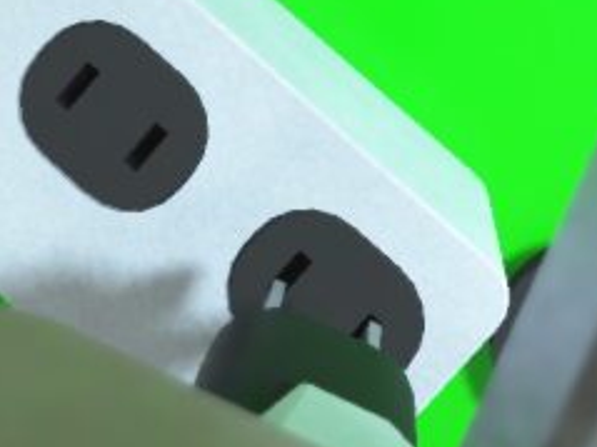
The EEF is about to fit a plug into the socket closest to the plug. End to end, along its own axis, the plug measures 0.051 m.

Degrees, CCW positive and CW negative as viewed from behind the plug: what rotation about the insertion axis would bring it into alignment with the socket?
-17°
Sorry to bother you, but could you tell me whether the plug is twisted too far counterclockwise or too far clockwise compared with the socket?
Counterclockwise
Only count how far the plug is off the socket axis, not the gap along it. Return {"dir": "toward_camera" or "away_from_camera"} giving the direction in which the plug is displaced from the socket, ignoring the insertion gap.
{"dir": "toward_camera"}
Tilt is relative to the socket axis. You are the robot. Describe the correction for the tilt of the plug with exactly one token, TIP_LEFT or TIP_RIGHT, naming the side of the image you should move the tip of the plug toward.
TIP_RIGHT
